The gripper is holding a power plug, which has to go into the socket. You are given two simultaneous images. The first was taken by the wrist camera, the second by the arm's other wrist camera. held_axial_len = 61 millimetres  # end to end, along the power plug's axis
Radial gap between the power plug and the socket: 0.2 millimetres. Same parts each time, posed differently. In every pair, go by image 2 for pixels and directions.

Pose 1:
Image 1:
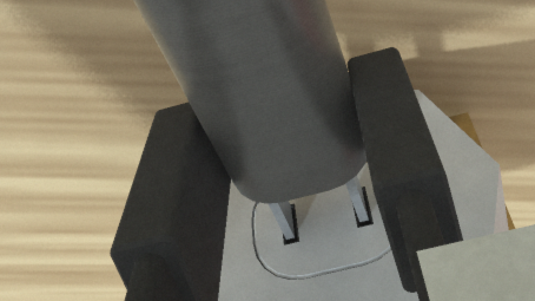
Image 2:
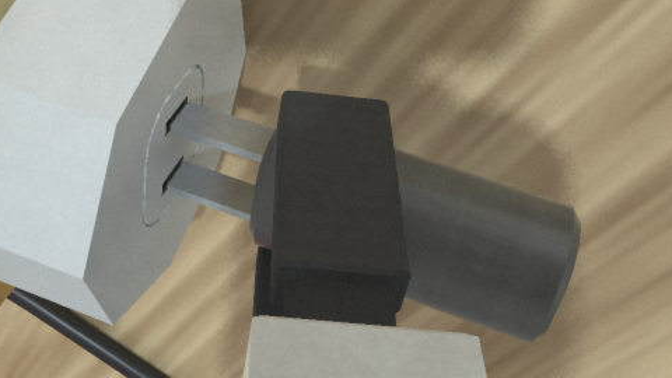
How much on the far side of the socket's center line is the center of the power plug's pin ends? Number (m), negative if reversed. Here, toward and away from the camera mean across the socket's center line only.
0.0000
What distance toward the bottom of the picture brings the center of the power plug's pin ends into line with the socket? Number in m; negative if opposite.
0.0000
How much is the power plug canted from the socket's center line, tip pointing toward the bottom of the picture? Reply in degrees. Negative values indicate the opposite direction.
0.0

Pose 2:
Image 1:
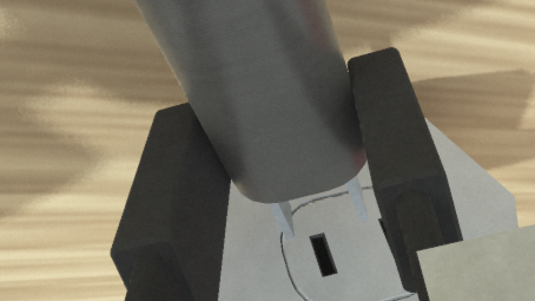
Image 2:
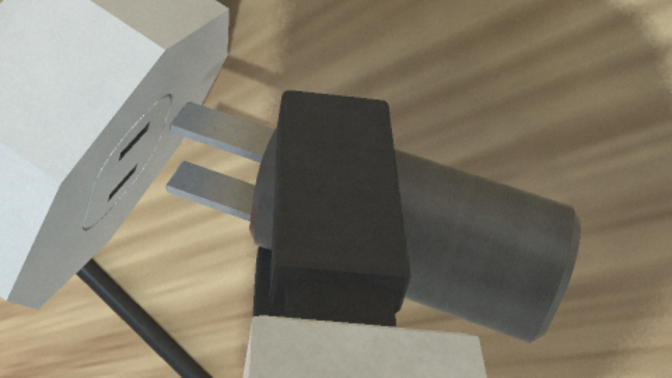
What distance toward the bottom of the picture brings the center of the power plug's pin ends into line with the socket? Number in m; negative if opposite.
0.0062
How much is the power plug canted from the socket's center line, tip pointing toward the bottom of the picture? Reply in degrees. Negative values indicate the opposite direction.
14.1

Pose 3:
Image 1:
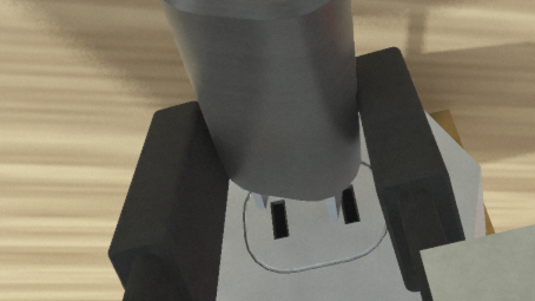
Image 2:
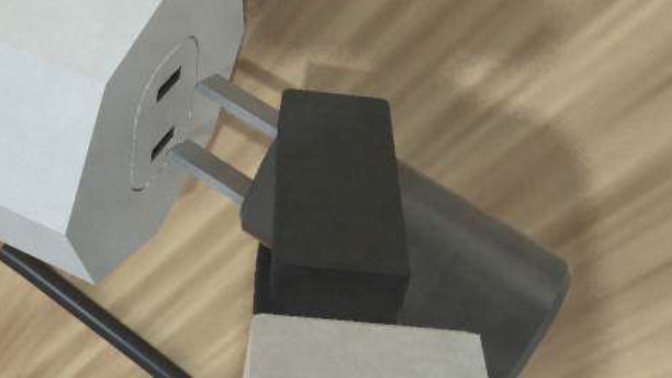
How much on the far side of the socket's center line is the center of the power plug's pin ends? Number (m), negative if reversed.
-0.0006
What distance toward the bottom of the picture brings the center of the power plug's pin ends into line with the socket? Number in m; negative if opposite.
0.0015
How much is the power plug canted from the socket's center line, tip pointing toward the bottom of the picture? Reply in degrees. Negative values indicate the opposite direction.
-9.2
